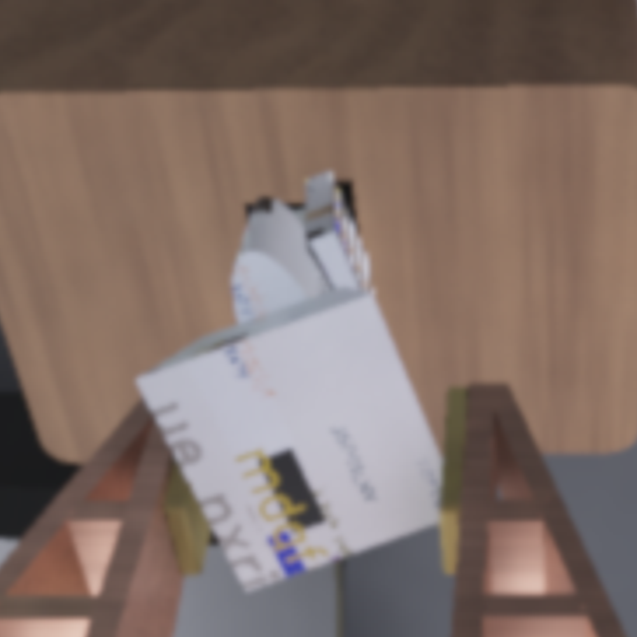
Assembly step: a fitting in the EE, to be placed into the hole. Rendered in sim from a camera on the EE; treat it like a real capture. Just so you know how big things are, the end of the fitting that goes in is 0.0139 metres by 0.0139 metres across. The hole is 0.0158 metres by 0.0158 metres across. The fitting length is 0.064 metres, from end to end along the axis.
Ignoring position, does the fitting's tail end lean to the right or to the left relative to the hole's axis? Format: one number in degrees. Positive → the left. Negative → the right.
-3.2

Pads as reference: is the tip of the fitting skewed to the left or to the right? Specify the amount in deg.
left, 8.6°

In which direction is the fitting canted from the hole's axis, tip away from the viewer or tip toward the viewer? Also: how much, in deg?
away, 18.0°

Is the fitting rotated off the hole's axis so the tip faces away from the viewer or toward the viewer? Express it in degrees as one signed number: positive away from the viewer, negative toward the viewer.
18.0

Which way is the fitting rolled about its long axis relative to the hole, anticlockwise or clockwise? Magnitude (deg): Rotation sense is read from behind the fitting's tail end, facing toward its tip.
anticlockwise, 16.3°

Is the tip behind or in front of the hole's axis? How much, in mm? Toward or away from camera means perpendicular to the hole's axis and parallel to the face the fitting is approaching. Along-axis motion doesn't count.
in front, 6.4 mm

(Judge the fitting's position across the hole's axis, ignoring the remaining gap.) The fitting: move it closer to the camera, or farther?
Farther
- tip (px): x=302, y=232
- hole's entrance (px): x=303, y=226
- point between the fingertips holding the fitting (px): x=335, y=418
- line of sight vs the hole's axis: 37.4°
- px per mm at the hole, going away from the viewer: 5.5
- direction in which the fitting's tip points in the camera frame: [-0.16, -0.47, 0.87]
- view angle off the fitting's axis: 19.9°
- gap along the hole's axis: 9.7 mm
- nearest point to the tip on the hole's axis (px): x=296, y=268
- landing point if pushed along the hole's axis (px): x=308, y=190
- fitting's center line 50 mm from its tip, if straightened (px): x=263, y=497
